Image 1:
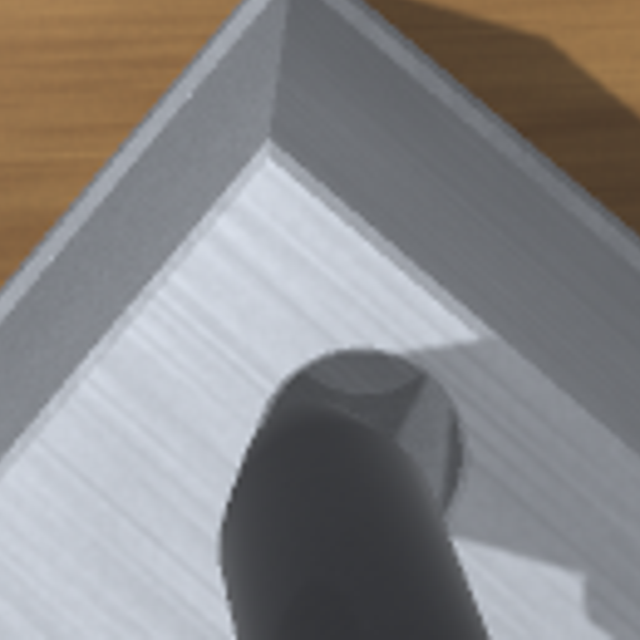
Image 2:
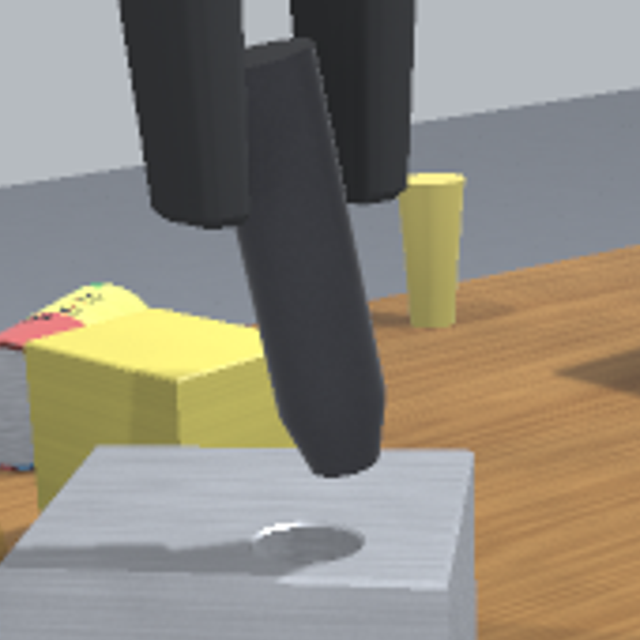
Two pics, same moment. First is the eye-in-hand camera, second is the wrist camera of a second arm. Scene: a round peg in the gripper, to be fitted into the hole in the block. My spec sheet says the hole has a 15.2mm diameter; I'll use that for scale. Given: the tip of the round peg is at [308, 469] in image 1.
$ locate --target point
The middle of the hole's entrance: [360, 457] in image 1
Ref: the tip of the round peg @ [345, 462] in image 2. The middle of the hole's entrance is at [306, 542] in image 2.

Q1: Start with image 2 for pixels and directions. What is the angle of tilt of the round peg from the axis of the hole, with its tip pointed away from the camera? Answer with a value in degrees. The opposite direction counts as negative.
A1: 5

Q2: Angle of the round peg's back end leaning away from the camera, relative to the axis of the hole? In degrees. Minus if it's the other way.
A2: -5

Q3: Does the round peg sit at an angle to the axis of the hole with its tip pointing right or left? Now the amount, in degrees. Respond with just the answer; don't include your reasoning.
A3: 10° right

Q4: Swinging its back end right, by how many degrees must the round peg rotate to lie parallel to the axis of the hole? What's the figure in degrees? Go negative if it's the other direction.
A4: 10

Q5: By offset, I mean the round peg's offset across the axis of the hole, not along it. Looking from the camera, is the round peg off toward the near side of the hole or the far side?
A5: Near side

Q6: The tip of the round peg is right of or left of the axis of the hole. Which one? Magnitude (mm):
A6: 5.6 mm right

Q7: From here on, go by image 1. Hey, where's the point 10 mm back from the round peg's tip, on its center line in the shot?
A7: [331, 545]

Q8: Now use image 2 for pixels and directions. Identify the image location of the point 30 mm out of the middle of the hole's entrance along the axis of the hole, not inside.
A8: [298, 332]

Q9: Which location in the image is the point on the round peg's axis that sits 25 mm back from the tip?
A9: [306, 288]

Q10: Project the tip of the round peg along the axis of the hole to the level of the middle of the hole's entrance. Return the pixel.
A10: [347, 547]

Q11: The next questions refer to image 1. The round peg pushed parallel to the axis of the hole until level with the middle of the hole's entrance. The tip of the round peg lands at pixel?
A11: [314, 387]

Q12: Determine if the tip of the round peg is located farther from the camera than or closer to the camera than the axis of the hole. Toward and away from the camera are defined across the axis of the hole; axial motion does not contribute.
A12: Closer

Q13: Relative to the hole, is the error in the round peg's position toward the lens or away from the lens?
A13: Toward the lens
